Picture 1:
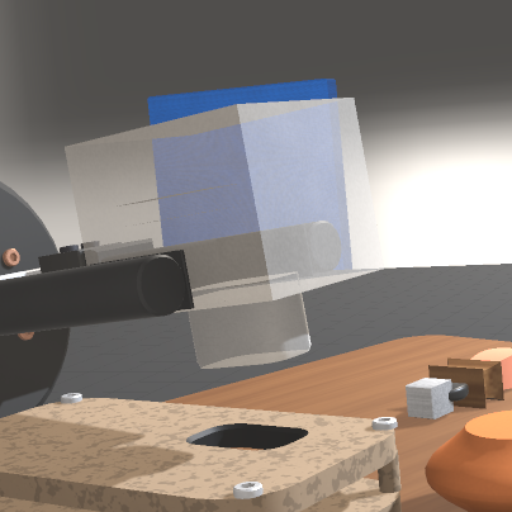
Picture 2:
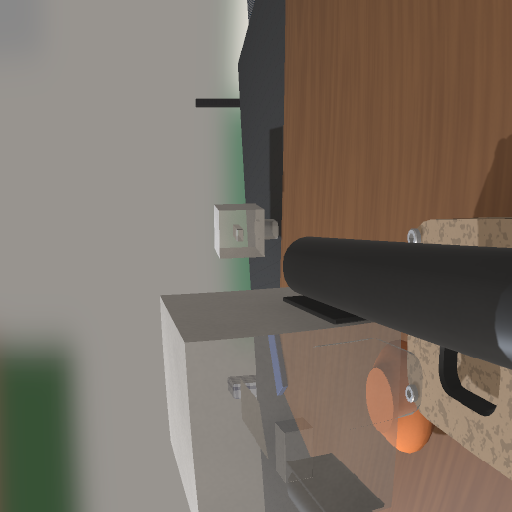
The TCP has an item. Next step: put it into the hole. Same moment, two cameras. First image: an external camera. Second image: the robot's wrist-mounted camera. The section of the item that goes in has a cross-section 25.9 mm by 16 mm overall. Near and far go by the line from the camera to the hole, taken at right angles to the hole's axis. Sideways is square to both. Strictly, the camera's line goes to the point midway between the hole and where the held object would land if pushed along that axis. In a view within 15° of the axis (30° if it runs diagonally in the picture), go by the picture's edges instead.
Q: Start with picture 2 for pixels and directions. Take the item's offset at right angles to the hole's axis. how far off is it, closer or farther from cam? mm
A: farther, 4.7 mm

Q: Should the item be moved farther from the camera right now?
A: No

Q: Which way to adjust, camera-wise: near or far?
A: Near.

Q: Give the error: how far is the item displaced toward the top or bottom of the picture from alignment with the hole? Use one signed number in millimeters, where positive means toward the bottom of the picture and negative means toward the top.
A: -3.1 mm

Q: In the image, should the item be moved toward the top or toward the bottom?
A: Bottom

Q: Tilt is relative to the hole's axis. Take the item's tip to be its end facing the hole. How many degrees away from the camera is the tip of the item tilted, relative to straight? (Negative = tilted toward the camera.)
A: 6°

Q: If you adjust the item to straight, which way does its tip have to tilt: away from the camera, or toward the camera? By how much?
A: Toward the camera, 6 degrees

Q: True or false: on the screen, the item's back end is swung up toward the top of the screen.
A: False

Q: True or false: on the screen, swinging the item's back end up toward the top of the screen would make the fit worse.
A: False
